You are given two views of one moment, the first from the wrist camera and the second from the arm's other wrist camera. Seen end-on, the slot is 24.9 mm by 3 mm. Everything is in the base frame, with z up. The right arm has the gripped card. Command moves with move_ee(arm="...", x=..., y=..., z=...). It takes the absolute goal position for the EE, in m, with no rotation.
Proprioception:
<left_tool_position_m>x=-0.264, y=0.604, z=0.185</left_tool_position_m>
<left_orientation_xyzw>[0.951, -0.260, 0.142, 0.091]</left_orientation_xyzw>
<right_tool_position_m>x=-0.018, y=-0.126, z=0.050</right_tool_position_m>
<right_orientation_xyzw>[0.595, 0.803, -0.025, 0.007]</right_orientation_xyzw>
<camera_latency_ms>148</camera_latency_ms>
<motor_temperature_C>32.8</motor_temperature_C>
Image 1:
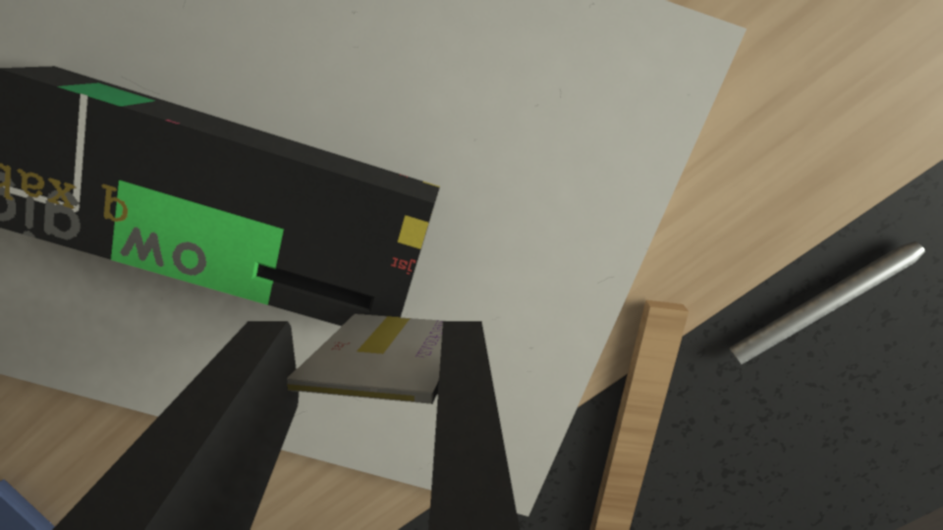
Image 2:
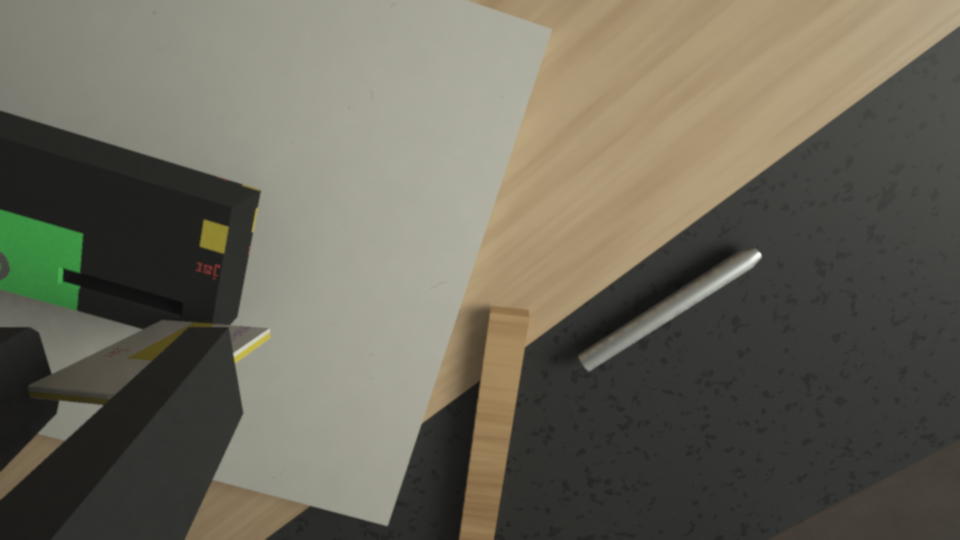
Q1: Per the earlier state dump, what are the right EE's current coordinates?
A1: x=-0.018, y=-0.126, z=0.050
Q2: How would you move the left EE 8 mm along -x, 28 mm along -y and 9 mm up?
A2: move_ee(arm="left", x=-0.272, y=0.576, z=0.194)
